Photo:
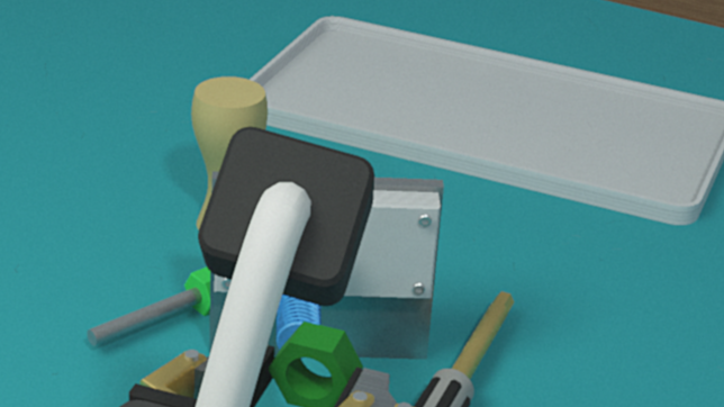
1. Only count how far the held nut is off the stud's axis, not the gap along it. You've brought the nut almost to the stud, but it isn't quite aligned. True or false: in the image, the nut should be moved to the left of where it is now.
True

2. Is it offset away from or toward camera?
Toward

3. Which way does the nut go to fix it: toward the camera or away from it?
Away from the camera, 2.5 mm.

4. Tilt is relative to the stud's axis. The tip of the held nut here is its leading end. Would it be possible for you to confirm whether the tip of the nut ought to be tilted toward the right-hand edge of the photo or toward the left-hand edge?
It ought to be tilted toward the left-hand edge.
